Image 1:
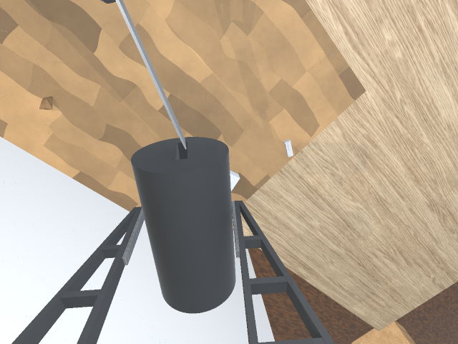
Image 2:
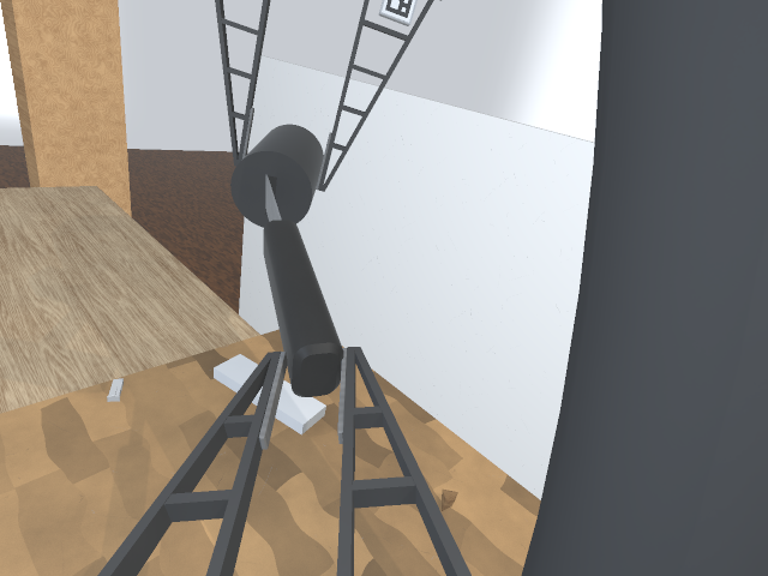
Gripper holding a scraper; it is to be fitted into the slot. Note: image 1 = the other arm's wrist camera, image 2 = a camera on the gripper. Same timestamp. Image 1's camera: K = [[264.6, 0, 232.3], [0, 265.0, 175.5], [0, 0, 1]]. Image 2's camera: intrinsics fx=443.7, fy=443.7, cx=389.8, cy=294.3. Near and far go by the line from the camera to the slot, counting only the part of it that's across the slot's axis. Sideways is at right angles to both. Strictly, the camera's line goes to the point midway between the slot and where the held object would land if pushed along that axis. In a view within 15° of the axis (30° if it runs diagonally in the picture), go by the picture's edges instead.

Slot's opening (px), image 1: [182, 150]
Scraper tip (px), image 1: [185, 143]
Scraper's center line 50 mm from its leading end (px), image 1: [127, 18]
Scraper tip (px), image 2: [266, 190]
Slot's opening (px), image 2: [270, 196]
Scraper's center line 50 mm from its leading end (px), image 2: [278, 232]
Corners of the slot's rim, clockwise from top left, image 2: [267, 175], [277, 177], [273, 215], [264, 214]
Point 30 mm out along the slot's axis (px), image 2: [259, 215]
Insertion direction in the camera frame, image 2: [-0.05, -0.50, 0.86]
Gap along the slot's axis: 4.6 mm
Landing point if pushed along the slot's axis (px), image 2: [267, 187]
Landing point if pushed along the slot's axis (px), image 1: [186, 153]
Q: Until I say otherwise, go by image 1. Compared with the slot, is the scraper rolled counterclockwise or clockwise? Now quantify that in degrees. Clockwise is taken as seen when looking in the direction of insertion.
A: Counterclockwise, 3.8°
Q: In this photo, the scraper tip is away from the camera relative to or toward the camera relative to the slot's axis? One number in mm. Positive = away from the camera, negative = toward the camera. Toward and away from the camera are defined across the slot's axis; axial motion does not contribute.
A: -4.5
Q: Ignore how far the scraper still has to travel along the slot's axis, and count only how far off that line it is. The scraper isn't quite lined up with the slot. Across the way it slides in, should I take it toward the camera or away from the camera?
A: away
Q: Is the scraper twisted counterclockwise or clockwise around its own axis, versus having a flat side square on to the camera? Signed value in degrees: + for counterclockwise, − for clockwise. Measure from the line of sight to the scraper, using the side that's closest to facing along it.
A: -4.1
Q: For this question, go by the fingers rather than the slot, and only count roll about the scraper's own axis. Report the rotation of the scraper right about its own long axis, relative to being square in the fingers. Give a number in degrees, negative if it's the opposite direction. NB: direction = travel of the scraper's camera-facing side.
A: -10.9
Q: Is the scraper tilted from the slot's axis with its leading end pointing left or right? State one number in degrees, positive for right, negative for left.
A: 16.5
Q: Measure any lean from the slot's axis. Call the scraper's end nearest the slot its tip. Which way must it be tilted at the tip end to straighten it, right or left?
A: left
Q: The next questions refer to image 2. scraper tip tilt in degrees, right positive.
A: -16.0
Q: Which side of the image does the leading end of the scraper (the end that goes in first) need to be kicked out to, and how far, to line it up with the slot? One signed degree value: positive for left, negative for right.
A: -16.0°
